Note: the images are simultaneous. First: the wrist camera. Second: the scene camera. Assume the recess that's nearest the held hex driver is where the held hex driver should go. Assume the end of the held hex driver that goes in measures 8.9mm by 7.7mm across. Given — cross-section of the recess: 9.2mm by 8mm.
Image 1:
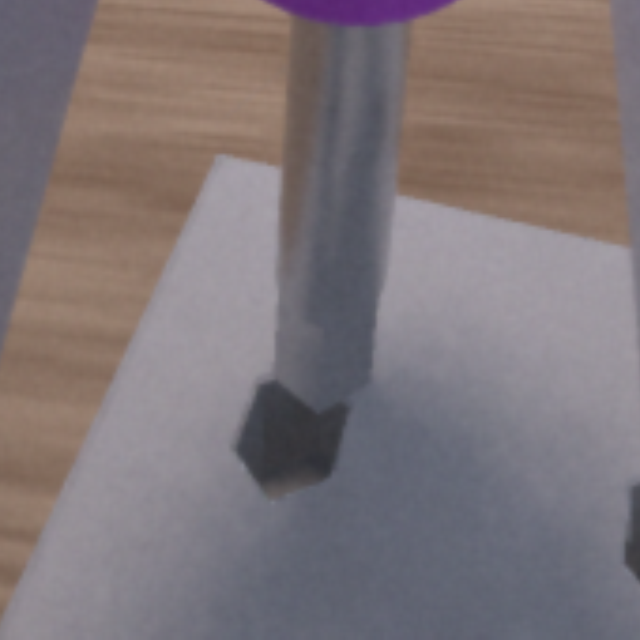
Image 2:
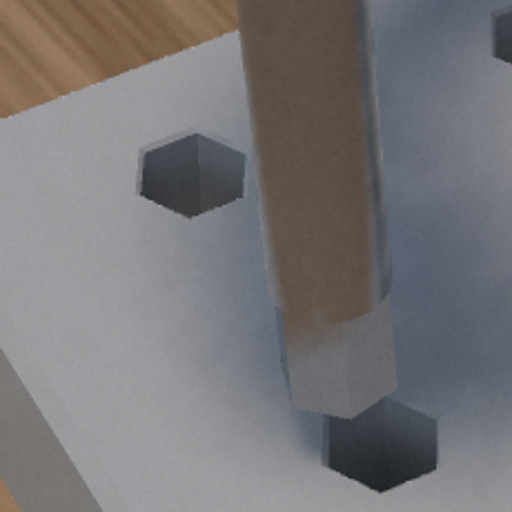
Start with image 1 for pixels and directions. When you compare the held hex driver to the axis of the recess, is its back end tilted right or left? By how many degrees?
6 deg right

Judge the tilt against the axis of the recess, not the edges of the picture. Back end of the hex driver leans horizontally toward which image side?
Right

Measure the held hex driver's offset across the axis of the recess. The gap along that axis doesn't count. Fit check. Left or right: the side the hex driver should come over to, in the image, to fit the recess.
Left

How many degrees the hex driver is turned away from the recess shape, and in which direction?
13° counterclockwise

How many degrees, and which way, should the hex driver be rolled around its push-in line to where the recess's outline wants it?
13° clockwise.

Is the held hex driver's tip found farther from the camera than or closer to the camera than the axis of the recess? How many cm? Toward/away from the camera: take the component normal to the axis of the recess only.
0.11 cm farther

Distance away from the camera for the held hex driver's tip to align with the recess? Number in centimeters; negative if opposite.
-0.11

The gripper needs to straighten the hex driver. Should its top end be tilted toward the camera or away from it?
away

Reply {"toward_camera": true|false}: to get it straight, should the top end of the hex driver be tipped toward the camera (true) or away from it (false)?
{"toward_camera": false}
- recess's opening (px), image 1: [292, 426]
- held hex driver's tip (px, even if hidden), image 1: [325, 352]
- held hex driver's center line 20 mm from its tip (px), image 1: [340, 168]
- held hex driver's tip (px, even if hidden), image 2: [339, 382]
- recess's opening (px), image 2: [382, 440]
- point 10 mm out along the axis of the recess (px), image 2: [382, 350]
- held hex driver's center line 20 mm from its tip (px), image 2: [319, 173]
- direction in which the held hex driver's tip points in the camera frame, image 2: [0.09, 0.74, 0.66]
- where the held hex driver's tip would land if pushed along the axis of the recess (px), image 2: [340, 431]
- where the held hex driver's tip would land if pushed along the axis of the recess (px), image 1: [328, 400]

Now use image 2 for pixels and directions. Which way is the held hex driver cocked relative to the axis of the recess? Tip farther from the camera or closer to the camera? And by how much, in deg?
6 deg closer

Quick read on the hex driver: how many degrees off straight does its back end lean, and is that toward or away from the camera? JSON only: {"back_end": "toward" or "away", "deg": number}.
{"back_end": "away", "deg": 6}
